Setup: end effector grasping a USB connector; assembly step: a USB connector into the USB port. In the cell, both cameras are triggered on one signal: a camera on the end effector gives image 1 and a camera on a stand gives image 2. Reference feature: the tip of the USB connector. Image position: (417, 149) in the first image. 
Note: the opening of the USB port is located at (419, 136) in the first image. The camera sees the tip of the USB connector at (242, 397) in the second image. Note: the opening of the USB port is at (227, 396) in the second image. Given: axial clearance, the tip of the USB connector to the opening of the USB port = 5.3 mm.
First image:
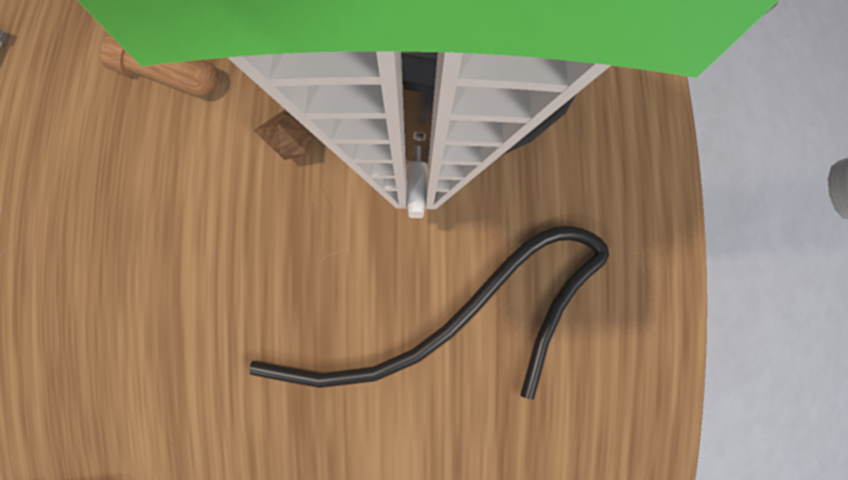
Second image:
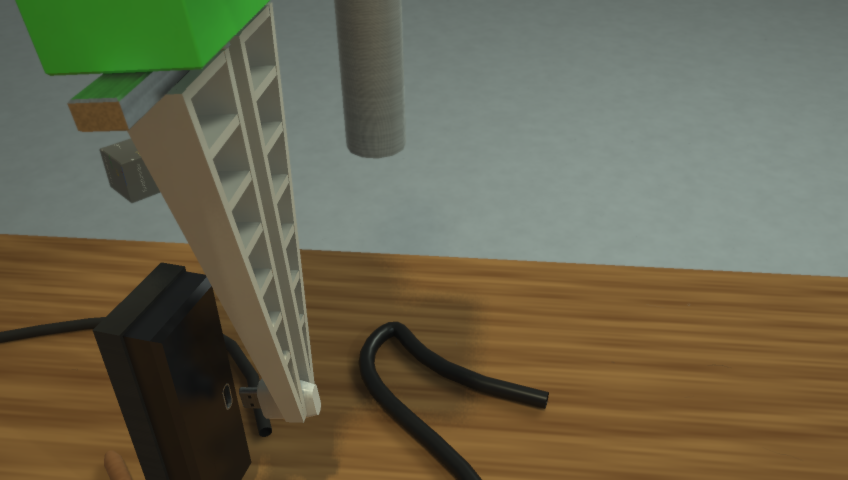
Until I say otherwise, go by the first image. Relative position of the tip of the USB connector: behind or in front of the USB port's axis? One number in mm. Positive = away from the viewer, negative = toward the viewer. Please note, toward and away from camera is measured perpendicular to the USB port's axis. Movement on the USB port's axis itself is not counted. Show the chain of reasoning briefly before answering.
The first image: tip at (417, 149), USB port at (419, 136)
The second image: tip at (242, 397), USB port at (227, 396)
Let g be the gap along the axis, d the offset away from the first image's camera, and s the offset to the right in the first image
s ≈ 0.1 mm
In the first image it looks 4.7 mm out along the axis: 0.95 g + 0.31 d = 4.7
In the second image it looks -0.6 mm across the axis (down is positive): 0.65 d - 0.76 s = -0.6
Solving: g = 5.2 mm, d = -0.8 mm
=> -0.8
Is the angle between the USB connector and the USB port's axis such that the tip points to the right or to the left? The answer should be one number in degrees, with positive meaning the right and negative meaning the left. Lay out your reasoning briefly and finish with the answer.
Tip at (417, 149)
20 mm back along its center line: (416, 202)
If it were straight, that would be at (407, 202)
The difference has a component of 8.2 px to the right
At about 2.85 px/mm, that's 8.2 / 2.85 = 2.9 mm
Its tail end leans asin(2.9 / 20) = 8° that way, so its tip points to the left
=> -8
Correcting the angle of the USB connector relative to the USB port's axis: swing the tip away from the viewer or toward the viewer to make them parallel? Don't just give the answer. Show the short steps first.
Tip at (417, 149)
20 mm back along its center line: (416, 202)
If it were straight, that would be at (407, 202)
The difference has a component of 0.8 px toward the viewer
At about 0.49 px/mm, that's 0.8 / 0.49 = 1.6 mm
Its tail end leans asin(1.6 / 20) = 5° that way, so its tip points away from the viewer
=> Toward
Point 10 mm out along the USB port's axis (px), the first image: (414, 162)
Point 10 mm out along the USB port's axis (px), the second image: (256, 402)
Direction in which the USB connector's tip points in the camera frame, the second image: [-0.99, 0.00, 0.15]
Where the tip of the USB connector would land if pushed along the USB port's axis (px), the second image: (227, 394)
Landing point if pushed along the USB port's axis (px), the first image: (419, 135)
